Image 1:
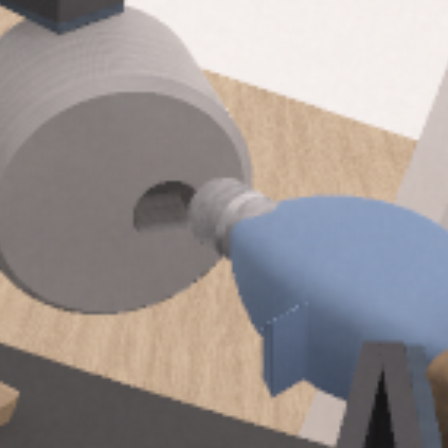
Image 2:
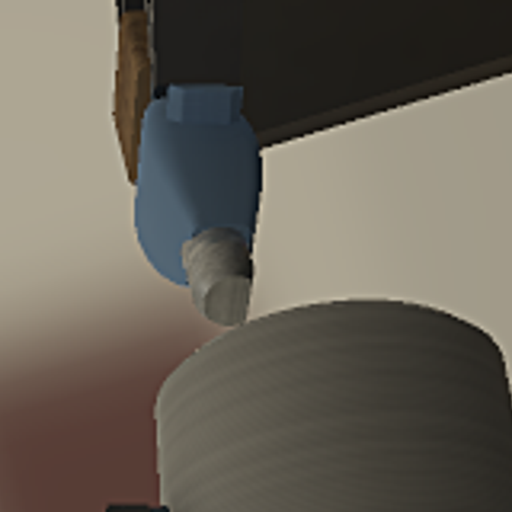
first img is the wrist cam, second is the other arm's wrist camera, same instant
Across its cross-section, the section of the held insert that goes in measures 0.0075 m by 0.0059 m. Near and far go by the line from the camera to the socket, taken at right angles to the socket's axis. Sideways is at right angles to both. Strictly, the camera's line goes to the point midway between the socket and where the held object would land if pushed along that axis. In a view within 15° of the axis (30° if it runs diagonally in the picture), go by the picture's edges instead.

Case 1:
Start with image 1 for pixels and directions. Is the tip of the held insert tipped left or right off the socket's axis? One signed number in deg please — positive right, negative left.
-22
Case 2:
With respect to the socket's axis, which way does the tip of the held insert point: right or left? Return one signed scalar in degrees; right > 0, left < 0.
-22
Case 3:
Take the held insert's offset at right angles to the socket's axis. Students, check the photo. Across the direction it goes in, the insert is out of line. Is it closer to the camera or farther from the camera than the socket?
Closer
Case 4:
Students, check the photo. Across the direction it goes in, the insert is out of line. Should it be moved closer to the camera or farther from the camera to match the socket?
Farther
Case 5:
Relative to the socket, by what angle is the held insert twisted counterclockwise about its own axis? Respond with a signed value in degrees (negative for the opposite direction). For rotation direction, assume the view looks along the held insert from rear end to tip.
2
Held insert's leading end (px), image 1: [210, 206]
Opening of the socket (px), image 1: [168, 212]
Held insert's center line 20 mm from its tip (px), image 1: [346, 287]
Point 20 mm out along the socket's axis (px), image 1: [217, 312]
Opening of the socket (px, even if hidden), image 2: [333, 411]
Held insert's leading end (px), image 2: [232, 301]
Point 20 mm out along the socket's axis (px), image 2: [308, 236]
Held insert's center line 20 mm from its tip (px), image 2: [199, 199]
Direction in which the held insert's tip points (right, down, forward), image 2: [0.04, 0.56, -0.83]
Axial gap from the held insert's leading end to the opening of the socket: 13.0 mm
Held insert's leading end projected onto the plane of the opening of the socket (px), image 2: [244, 418]
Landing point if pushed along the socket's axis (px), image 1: [178, 147]
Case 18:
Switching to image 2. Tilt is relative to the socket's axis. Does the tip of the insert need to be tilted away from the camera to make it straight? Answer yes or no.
yes
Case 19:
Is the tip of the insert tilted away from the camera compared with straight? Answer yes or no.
no
